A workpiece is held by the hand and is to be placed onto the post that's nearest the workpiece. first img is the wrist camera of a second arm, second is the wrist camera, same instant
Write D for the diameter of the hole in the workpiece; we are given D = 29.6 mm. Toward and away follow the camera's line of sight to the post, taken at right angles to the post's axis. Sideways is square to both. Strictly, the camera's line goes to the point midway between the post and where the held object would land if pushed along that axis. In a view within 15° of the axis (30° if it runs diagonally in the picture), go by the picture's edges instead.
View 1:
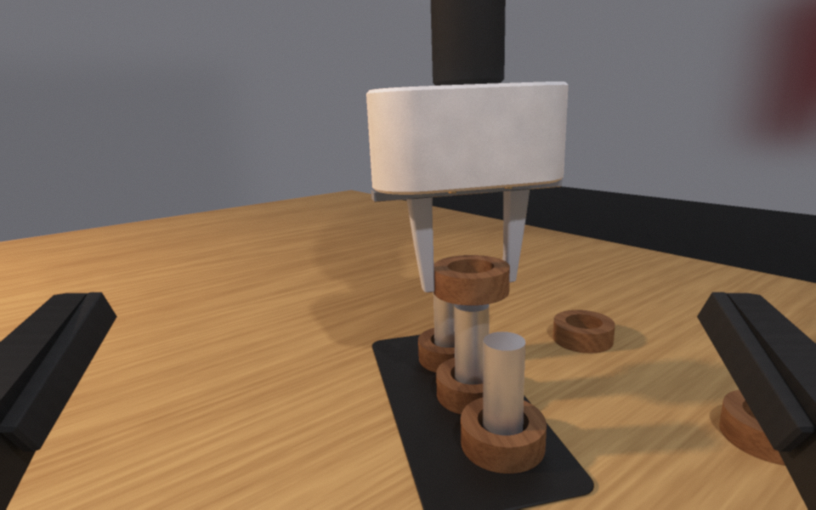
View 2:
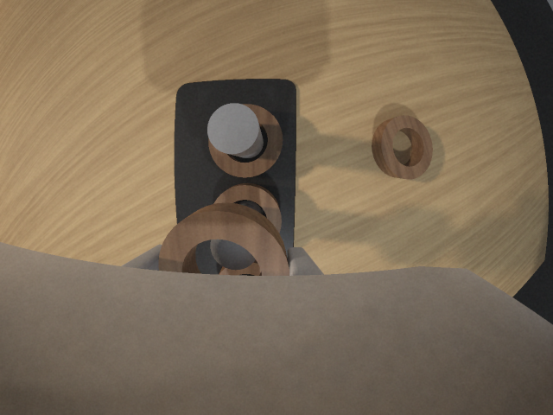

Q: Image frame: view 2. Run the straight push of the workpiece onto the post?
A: Yes. It's lined up and straight, so push it straight on.
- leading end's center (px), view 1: (470, 291)
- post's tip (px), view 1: (471, 304)
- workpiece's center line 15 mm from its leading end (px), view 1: (470, 269)
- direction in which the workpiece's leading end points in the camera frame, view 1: [0.04, 0.96, 0.29]
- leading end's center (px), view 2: (228, 259)
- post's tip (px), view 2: (234, 247)
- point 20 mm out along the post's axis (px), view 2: (226, 265)
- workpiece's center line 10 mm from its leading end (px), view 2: (224, 269)
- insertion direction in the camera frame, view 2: [-0.03, -0.18, 0.98]
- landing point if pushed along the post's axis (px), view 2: (232, 250)
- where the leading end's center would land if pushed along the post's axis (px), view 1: (471, 305)
